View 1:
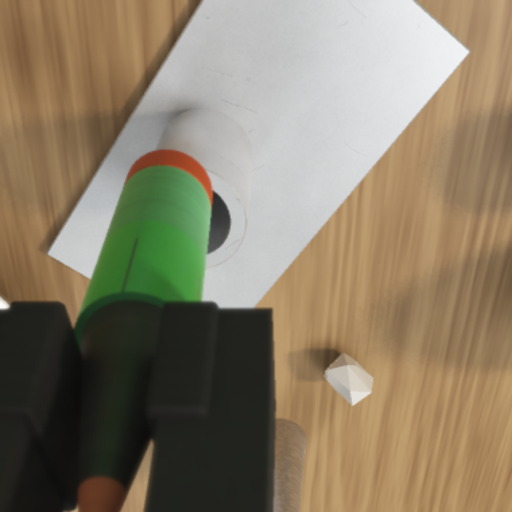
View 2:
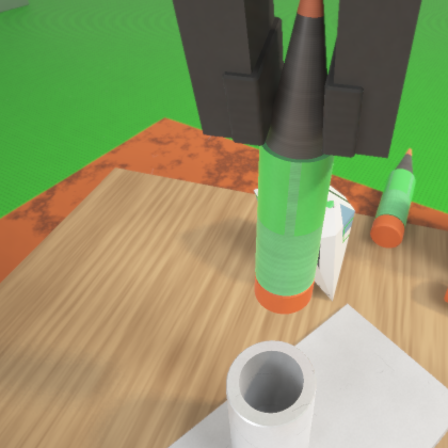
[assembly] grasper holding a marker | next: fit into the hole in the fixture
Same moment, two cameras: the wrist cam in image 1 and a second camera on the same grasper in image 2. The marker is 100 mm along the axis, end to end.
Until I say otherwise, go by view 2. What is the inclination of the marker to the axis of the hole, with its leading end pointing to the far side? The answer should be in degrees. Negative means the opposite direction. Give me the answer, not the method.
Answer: 1

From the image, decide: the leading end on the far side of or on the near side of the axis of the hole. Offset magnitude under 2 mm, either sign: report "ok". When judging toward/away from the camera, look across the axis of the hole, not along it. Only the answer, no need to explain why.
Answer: Far side

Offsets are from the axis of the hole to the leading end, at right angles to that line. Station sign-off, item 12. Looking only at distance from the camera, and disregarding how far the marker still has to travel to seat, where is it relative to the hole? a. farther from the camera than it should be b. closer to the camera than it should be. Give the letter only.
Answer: a

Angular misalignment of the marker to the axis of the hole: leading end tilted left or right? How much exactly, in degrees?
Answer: Left, 2°

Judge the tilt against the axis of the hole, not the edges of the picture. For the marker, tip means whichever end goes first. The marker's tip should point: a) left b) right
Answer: b

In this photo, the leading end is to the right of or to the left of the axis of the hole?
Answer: Right

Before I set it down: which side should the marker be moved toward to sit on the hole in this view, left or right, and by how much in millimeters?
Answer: Left, 3 millimeters

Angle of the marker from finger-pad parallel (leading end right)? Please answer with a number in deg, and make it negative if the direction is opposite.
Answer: -3
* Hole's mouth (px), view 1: (190, 220)
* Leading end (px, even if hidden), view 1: (169, 189)
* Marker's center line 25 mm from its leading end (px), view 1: (158, 242)
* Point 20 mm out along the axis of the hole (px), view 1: (180, 257)
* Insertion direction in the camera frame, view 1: [-0.01, -0.59, 0.80]
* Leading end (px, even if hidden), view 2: (283, 291)
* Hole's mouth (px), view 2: (271, 380)
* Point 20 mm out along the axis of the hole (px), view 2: (272, 345)
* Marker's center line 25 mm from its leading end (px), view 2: (288, 237)
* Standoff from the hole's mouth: 23 mm
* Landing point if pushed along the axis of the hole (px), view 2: (281, 332)
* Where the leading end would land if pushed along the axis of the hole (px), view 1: (182, 152)
